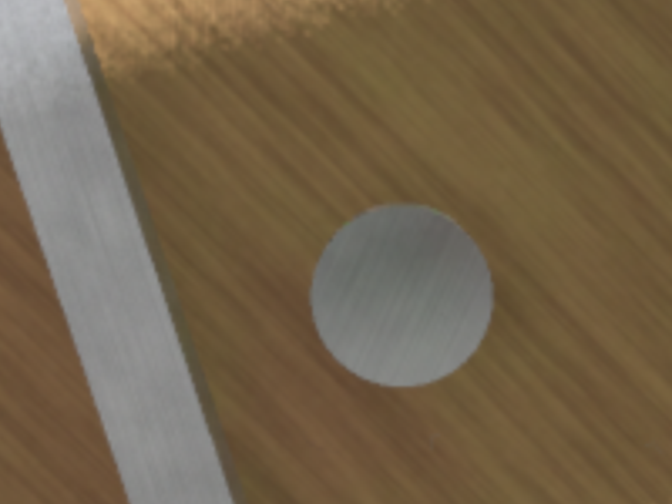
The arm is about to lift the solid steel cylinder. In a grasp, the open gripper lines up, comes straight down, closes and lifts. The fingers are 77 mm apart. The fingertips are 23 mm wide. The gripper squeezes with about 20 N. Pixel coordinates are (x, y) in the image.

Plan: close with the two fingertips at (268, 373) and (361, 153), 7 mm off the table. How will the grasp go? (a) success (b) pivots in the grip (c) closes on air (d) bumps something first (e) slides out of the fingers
e
